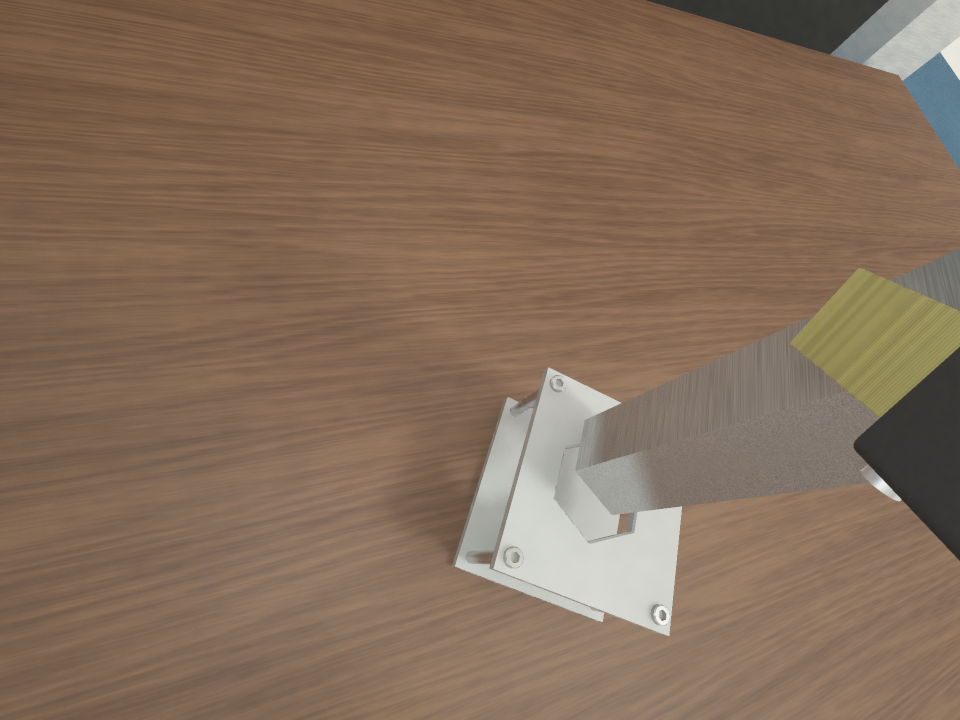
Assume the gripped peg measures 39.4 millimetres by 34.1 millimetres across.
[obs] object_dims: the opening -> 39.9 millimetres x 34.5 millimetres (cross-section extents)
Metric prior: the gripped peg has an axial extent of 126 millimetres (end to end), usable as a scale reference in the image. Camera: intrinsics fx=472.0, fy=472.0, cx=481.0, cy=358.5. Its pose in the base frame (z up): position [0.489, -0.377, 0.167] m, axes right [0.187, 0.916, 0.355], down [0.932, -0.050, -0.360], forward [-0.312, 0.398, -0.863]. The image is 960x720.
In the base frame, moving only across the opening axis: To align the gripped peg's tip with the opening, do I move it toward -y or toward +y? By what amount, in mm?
-y, 2 mm

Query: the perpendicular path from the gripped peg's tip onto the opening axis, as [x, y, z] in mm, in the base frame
[7.9, -2.4, 0.0]

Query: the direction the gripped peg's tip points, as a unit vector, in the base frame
[0.00, 0.00, -1.00]

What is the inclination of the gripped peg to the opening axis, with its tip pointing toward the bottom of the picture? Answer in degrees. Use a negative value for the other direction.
0.0

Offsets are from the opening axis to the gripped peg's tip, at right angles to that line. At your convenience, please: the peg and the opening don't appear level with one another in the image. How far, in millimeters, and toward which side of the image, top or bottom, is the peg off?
Toward the top, 8 mm

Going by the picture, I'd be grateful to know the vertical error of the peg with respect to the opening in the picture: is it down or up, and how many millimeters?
Up, 8 mm

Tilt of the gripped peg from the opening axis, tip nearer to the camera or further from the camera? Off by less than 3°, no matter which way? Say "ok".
ok

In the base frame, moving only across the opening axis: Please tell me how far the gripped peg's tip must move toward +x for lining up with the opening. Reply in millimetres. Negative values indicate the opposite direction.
8

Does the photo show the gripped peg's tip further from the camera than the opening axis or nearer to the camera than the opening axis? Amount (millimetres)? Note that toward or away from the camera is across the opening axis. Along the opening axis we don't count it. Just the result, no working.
further, 3 mm

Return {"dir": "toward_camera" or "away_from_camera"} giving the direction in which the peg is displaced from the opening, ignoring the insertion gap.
{"dir": "away_from_camera"}
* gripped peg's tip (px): [619, 461]
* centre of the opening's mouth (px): [599, 489]
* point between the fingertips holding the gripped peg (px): [905, 354]
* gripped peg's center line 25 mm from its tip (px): [667, 448]
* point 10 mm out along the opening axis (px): [615, 485]
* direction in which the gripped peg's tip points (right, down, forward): [-0.36, 0.36, 0.86]
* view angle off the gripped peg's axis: 38.2°
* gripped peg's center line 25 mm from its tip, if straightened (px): [667, 448]
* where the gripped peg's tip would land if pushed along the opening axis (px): [599, 467]
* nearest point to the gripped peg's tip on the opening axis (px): [620, 484]
